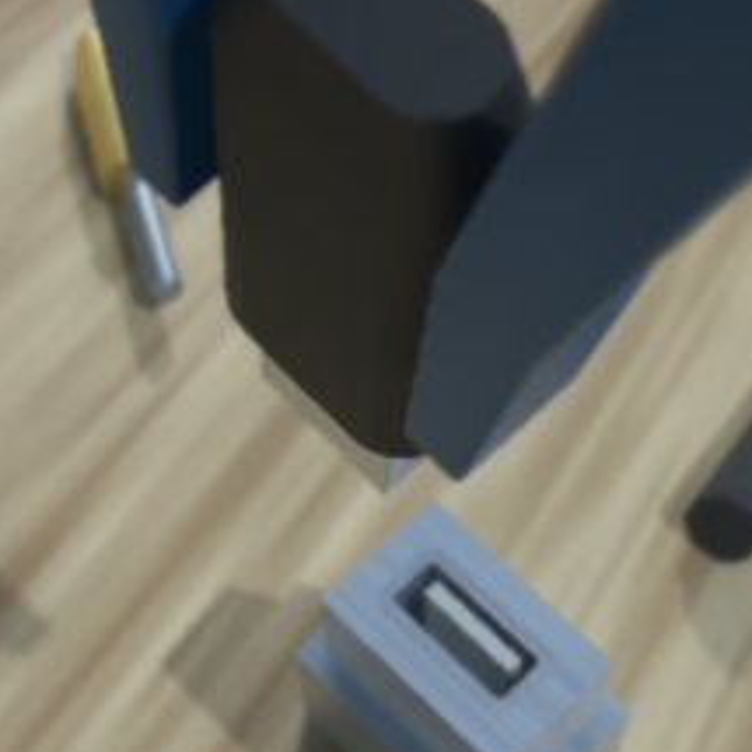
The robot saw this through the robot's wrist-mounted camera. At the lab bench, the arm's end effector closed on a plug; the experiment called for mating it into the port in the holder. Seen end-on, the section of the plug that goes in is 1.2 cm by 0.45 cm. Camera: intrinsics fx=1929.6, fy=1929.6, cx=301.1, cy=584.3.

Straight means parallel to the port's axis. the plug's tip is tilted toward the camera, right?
no

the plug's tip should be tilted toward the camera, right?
yes

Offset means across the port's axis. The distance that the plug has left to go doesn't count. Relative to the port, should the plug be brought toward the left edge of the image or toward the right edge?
It should be brought toward the right edge.

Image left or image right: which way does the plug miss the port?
Image left

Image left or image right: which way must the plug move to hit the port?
Image right

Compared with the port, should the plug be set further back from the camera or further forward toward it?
Further forward

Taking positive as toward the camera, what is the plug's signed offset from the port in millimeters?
-4 mm

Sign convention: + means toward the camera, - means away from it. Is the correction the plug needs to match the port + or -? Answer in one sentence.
The correction is +.

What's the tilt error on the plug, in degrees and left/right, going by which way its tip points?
4° left
